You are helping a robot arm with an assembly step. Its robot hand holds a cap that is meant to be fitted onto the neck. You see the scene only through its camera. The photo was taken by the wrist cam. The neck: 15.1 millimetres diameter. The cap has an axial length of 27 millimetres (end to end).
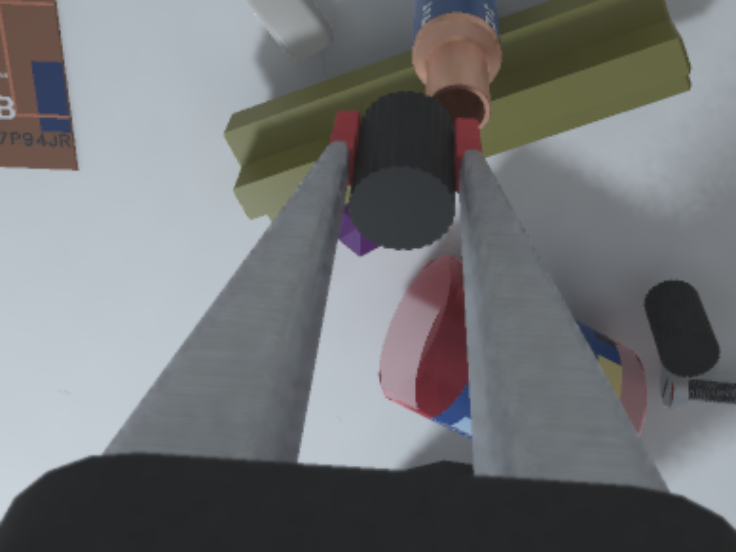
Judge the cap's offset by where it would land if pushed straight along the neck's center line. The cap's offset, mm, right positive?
-12 mm
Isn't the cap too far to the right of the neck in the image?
No
